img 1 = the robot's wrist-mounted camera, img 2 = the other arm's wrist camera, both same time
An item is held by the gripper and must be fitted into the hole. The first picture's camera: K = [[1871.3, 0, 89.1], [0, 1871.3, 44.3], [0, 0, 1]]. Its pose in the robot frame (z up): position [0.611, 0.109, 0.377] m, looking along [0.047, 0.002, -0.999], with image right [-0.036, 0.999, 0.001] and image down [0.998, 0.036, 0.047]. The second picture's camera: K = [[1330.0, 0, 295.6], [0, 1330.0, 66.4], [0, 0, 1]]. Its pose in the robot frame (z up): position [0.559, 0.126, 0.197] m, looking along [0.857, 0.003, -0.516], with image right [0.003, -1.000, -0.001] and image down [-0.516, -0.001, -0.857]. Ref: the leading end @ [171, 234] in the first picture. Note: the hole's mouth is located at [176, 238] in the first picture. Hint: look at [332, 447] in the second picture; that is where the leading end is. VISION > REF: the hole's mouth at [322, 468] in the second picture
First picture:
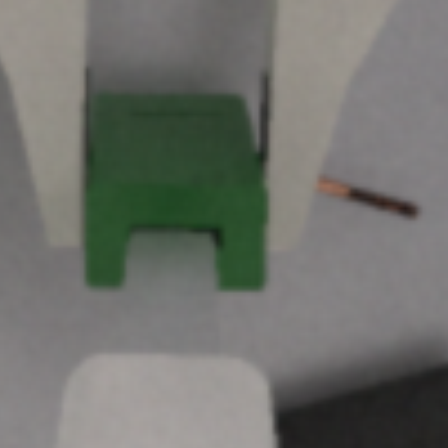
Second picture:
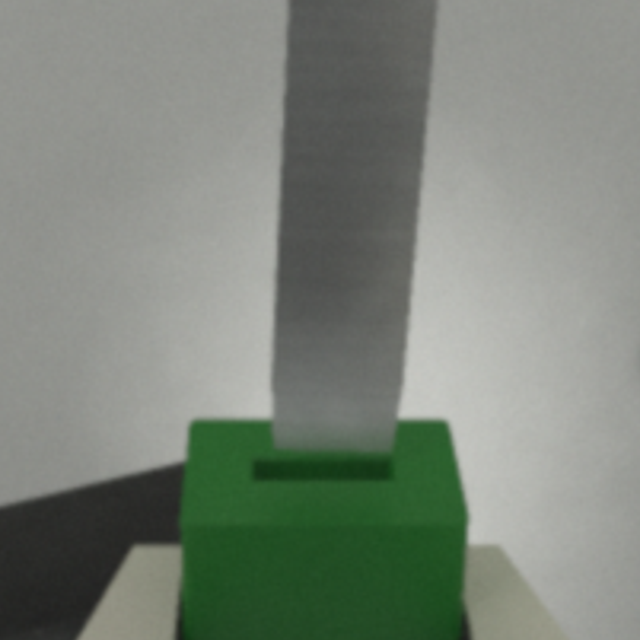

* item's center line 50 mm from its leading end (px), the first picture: [168, 357]
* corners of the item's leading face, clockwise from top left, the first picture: [133, 230], [210, 232], [210, 238], [133, 236]
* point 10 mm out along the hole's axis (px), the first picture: [177, 260]
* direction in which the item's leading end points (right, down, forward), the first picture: [0.05, -0.21, 0.98]
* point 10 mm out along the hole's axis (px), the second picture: [324, 383]
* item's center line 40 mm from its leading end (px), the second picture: [357, 70]
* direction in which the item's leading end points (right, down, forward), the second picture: [-0.05, 0.93, 0.37]
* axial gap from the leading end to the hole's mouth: 4 mm
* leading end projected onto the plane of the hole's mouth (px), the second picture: [331, 480]
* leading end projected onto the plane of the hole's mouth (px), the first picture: [171, 226]
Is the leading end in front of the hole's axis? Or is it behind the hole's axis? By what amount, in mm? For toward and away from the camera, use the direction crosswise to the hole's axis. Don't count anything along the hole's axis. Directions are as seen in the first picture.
in front, 2 mm
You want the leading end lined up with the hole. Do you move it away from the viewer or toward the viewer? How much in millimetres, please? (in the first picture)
away, 2 mm
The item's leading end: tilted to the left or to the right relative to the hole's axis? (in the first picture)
right
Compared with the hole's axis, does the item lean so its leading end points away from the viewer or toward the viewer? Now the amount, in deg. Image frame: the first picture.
away, 1°
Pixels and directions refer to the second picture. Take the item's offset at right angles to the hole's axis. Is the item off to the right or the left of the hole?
It's off to the right.
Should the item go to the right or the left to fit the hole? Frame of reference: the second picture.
It should go to the left.
